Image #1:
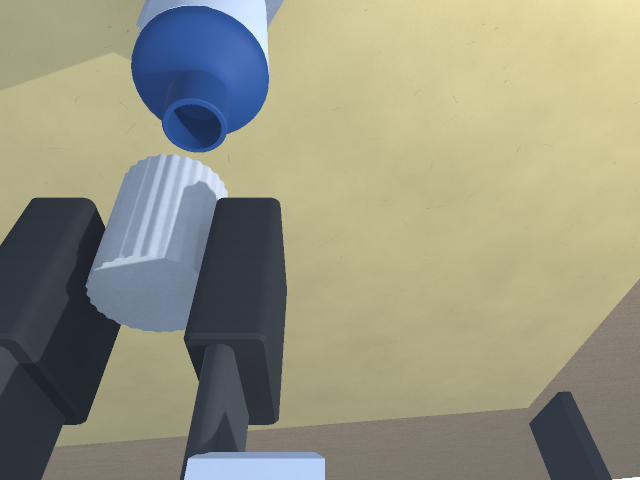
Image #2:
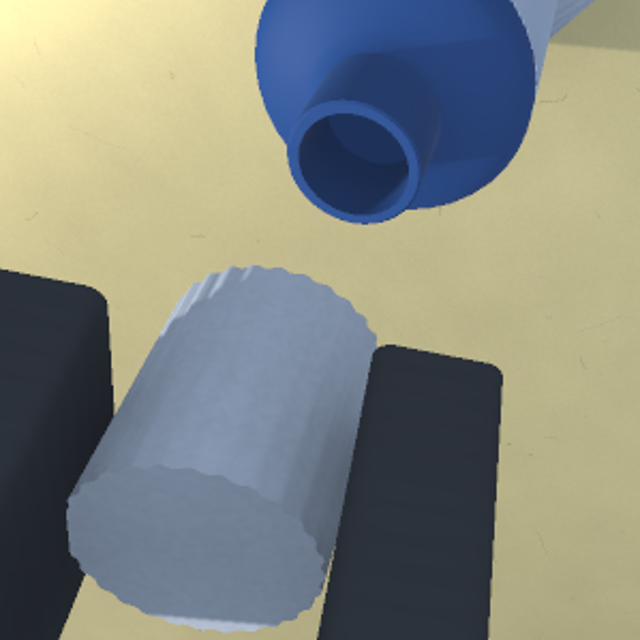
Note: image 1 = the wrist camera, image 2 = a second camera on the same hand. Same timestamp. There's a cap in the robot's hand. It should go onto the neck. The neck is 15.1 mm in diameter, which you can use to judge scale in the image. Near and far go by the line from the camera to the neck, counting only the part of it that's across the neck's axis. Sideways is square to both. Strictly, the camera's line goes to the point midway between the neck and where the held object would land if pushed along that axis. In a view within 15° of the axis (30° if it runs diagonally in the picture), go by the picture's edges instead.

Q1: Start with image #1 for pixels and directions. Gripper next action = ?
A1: Swing the cap's back end 2.2° to the right, pivoting on its leading end. Shift the cap 2 mm to the right and 4 mm further from the camera. Then push it straight on.
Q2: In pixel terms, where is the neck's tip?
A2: [194, 127]
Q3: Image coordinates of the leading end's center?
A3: [176, 195]
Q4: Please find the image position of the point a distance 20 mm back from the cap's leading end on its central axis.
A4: [157, 278]
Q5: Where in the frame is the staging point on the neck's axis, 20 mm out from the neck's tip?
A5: [186, 182]
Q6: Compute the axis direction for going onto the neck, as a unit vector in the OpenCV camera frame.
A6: [-0.09, -0.73, 0.67]
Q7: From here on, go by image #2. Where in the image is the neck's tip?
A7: [353, 166]
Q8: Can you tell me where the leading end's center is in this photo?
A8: [278, 352]
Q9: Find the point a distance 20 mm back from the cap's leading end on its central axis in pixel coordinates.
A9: [211, 517]
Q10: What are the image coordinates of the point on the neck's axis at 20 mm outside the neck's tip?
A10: [305, 263]
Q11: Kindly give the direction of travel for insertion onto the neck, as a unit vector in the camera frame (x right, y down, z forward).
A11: [0.08, -0.65, 0.76]
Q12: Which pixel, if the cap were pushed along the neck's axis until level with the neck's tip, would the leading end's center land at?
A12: [351, 198]
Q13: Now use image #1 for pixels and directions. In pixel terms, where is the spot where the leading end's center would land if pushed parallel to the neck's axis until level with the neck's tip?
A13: [190, 112]
